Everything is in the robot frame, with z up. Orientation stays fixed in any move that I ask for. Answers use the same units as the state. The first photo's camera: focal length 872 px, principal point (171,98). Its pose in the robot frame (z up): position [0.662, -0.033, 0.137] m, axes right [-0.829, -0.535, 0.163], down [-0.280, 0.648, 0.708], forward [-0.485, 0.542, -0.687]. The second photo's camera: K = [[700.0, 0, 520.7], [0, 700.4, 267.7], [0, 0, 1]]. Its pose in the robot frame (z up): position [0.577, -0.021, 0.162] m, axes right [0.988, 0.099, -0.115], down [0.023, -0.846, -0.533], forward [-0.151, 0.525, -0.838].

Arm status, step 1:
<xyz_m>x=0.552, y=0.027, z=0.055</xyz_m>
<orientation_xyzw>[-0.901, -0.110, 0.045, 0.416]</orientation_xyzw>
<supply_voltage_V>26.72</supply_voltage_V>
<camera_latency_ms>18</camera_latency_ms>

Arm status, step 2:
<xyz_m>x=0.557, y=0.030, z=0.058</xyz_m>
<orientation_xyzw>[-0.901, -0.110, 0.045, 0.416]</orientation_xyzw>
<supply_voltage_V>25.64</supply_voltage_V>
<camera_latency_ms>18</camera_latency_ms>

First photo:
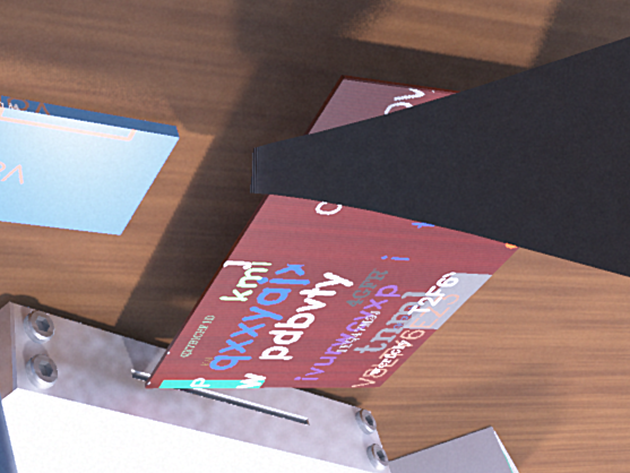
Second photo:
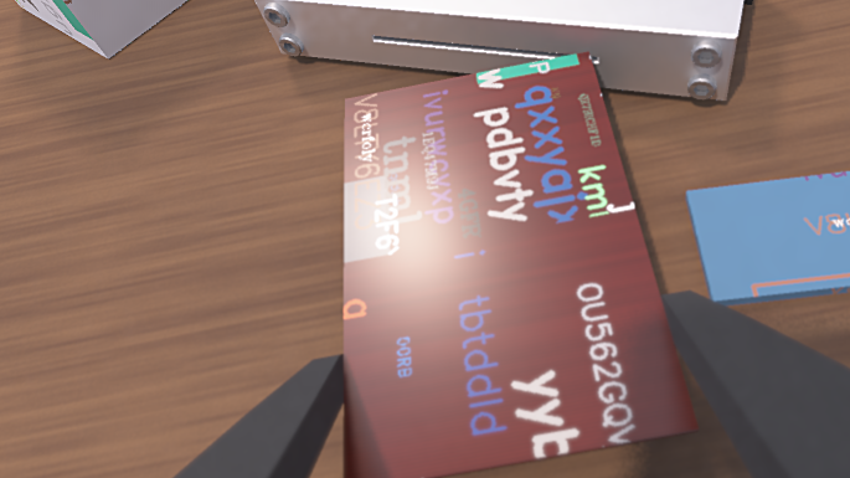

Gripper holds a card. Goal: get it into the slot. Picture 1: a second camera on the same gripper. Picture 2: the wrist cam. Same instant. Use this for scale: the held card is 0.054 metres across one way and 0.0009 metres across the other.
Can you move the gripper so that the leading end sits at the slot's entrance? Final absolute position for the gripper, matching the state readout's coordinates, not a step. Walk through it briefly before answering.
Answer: Now at x=0.557, y=0.030, z=0.058
Move by x=0.001, y=0.012, z=-0.003
x: 0.557 + 0.001 = 0.558
y: 0.030 + 0.012 = 0.042
z: 0.058 - 0.003 = 0.055
Answer: x=0.558, y=0.042, z=0.055
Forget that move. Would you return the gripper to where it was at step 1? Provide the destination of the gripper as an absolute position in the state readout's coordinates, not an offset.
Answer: x=0.552, y=0.027, z=0.055
